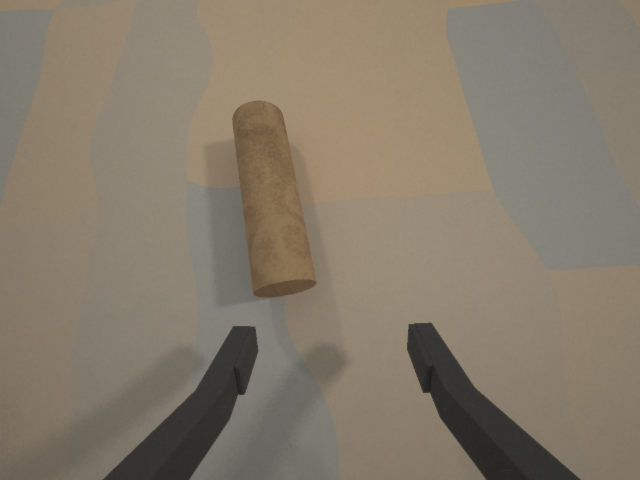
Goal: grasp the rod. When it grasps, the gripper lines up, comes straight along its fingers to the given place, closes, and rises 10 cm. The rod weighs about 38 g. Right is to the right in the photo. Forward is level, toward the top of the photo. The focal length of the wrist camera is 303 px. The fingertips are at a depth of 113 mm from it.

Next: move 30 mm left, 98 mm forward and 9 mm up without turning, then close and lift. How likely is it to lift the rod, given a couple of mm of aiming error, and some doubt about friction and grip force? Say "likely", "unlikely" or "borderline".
unlikely

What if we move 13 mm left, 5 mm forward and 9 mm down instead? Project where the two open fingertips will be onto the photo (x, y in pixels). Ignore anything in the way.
(231, 326) and (368, 324)

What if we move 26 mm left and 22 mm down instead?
(210, 340) and (336, 338)

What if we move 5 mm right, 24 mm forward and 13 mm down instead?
(280, 282) and (406, 279)
